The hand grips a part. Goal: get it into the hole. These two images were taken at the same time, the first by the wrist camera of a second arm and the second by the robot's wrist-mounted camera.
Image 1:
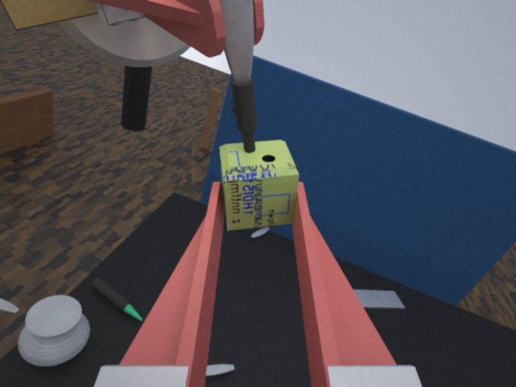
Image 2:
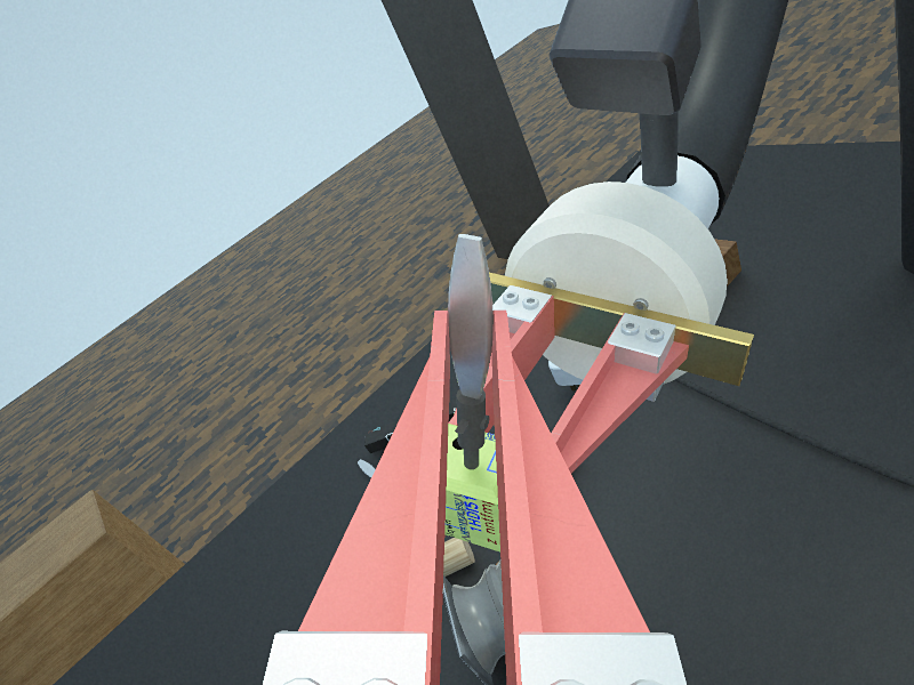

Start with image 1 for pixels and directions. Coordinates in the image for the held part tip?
(249, 149)

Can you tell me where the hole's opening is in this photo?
(268, 158)

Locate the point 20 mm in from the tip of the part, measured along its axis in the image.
(243, 94)

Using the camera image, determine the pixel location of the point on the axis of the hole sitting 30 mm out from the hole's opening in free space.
(271, 65)

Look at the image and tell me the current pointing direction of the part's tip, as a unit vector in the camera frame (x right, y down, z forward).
[0.07, 0.74, 0.67]

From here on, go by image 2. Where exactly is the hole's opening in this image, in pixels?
(460, 443)

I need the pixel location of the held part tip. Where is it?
(471, 463)

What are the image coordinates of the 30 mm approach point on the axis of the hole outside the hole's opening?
(446, 357)

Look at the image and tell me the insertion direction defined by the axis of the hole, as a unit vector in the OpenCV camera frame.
[0.12, 0.77, 0.63]

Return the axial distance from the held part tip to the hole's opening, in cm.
0.0

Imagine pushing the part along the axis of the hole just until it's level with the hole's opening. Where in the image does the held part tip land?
(471, 464)

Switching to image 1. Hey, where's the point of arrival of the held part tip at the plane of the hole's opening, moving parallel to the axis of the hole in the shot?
(249, 150)

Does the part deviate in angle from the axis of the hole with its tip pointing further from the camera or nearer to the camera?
Further

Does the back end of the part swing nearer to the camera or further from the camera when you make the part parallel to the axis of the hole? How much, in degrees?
3° further

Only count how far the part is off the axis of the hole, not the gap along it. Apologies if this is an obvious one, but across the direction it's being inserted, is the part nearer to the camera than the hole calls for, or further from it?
further

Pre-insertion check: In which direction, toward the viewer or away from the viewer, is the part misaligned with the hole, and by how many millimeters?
Away from the viewer, 5 mm

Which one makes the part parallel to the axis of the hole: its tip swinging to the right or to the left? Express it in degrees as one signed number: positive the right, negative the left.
-4

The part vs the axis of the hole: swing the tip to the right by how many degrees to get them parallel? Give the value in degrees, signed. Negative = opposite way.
-4
